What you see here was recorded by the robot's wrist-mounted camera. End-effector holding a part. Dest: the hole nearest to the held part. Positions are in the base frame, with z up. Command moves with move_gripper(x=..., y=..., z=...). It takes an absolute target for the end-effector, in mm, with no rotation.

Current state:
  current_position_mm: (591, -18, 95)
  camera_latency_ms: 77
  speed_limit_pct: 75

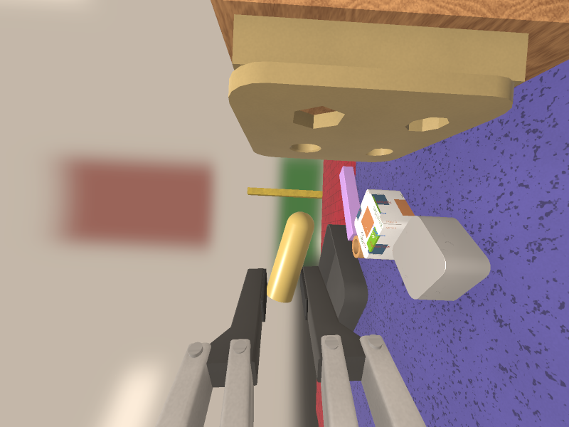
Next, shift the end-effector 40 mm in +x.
move_gripper(x=631, y=-18, z=95)

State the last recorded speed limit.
75%
